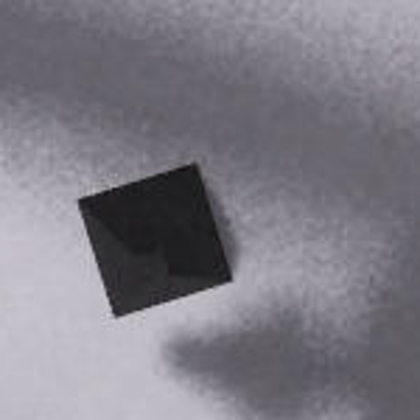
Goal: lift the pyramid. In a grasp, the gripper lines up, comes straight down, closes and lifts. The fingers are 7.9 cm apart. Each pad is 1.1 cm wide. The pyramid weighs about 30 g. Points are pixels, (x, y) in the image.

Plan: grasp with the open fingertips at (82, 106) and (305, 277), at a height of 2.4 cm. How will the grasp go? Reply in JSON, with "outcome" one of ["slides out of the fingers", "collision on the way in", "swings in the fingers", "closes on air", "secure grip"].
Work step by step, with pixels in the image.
Way in: clear.
The fingers overlap it by 0.6 cm from their tips.
They meet a corner or a slope.
That's too steep for friction to hold.
Answer: {"outcome": "slides out of the fingers"}
